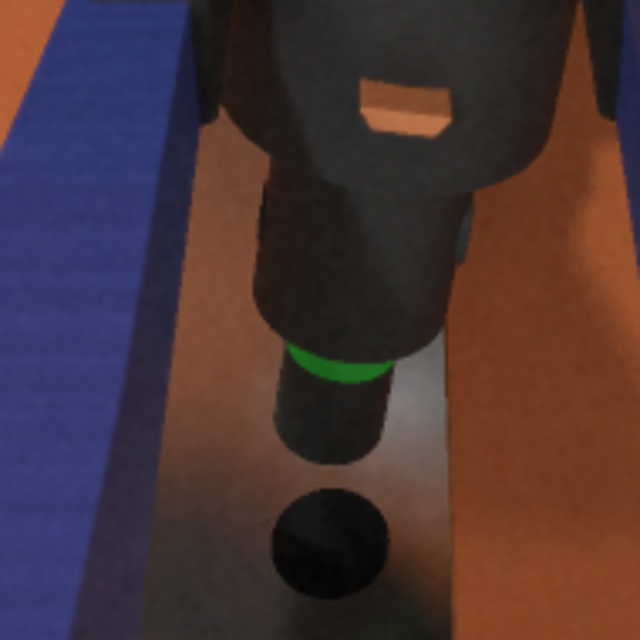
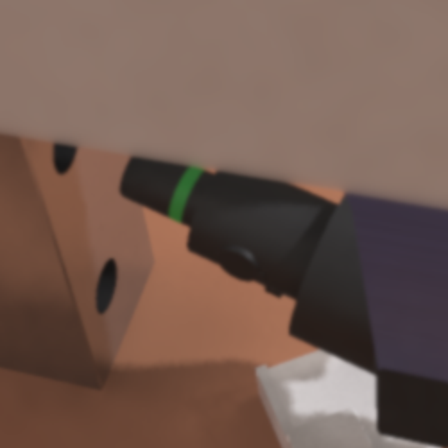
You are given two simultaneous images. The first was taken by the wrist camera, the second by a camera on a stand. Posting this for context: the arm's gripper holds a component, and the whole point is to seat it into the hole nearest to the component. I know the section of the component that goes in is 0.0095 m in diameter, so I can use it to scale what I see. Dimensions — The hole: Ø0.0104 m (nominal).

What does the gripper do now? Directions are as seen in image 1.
Tilt the component's rear end 10 deg left and 10 deg to the near side, pivoting on its leading end. Move the component 3.7 mm to the near side. Then guide it straight in.
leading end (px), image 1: (327,425)
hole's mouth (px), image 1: (330,542)
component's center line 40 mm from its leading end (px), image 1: (397,21)
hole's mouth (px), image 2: (66,143)
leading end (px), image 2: (133,169)
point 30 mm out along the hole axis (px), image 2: (245,173)
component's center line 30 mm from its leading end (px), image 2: (303,246)
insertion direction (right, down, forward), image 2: [-0.95, -0.15, 0.28]
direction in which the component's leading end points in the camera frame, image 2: [-0.89, -0.39, 0.24]
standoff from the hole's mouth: 10.9 mm
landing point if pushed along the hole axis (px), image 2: (70,158)
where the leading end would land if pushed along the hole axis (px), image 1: (331,502)

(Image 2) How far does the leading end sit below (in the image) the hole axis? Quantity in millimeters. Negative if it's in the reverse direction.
2.3

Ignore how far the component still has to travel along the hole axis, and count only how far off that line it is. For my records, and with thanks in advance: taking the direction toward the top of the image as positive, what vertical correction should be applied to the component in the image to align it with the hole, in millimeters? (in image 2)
+2.3 mm

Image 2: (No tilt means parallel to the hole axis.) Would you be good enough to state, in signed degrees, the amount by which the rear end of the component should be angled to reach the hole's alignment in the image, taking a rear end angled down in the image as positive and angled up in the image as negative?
-14°

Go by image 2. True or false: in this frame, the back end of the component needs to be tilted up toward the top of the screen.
True
